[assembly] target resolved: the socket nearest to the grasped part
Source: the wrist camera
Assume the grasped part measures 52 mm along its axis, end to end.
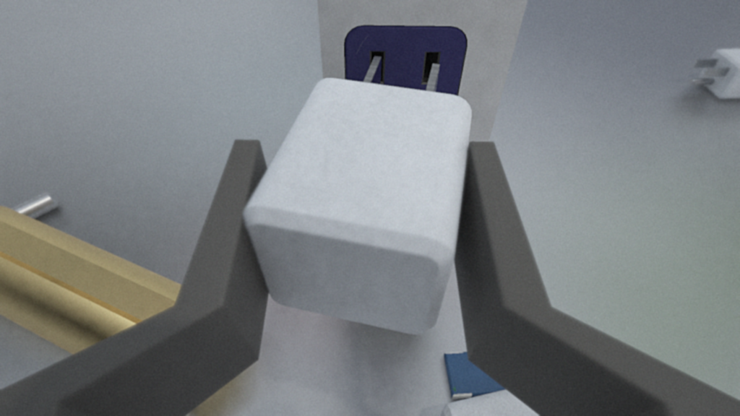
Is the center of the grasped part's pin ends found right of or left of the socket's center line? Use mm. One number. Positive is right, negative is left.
0
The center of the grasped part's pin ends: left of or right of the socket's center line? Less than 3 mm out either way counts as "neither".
neither
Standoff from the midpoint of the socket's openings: 7 mm
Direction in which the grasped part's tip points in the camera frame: [0.23, -0.73, 0.64]
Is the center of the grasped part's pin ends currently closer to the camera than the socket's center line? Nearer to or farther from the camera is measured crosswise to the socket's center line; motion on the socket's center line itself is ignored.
Yes
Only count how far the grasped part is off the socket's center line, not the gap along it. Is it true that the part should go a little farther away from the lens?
Yes
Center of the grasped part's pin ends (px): [404, 92]
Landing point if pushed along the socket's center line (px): [402, 77]
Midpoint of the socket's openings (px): [402, 87]
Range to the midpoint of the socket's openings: 10.8 cm
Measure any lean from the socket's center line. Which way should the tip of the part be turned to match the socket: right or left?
Left
